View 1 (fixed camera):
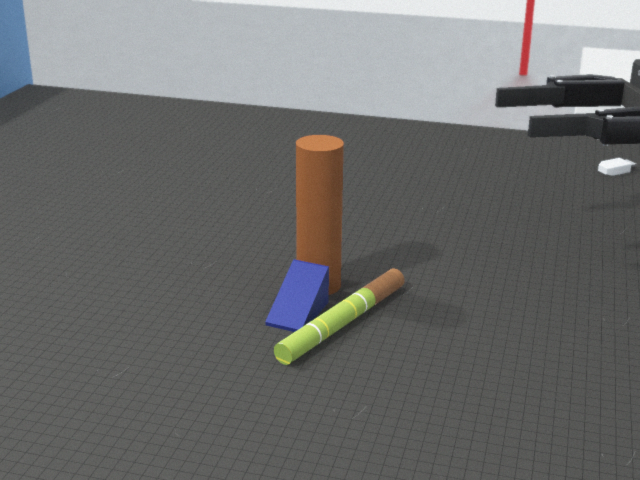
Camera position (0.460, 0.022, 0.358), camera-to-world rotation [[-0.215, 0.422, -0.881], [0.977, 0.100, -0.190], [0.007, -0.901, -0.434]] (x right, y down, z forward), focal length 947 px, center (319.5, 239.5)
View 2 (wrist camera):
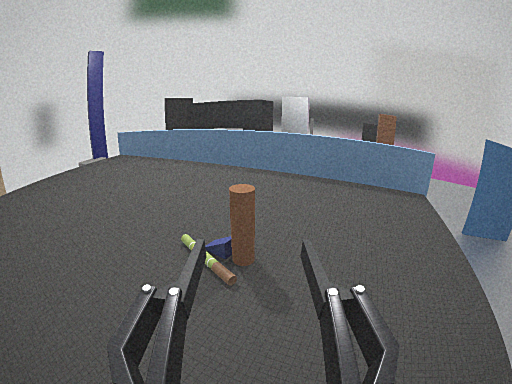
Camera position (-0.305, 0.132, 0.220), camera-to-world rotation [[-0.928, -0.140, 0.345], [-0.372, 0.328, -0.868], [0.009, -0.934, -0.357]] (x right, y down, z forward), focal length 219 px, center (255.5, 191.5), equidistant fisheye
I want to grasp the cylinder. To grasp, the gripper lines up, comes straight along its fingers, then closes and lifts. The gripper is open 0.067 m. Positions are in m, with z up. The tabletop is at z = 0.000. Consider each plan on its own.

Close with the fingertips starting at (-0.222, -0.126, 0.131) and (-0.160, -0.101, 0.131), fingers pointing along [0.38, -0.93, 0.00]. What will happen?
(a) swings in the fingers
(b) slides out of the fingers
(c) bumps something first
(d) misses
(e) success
d

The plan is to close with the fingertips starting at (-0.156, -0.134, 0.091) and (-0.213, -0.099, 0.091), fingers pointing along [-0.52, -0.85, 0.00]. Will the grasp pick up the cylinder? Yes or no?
Yes

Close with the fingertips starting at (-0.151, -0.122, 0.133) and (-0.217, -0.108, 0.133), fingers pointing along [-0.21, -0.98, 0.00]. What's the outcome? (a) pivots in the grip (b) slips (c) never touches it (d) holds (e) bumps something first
c

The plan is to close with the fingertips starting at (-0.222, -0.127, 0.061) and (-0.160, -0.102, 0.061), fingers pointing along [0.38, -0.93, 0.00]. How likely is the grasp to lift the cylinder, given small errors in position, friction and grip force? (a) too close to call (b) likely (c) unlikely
a
